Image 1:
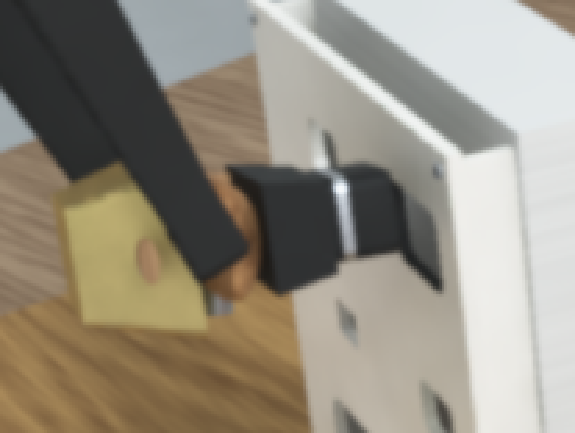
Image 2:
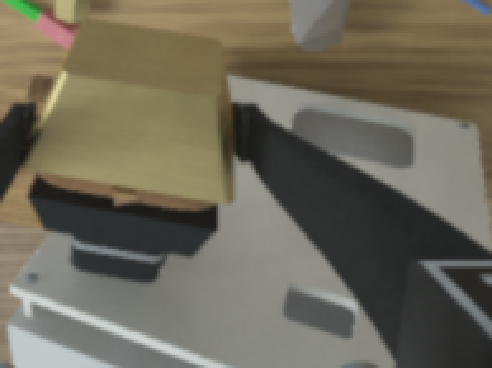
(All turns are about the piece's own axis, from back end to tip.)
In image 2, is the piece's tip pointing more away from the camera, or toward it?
Away

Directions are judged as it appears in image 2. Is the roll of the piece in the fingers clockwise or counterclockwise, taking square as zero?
Clockwise

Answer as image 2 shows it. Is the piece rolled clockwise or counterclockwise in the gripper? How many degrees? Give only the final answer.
9° clockwise

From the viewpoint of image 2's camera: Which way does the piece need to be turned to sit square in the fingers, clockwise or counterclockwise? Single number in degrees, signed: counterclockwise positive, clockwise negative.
9

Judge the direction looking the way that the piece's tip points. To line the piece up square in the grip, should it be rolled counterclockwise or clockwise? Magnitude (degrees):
9° counterclockwise
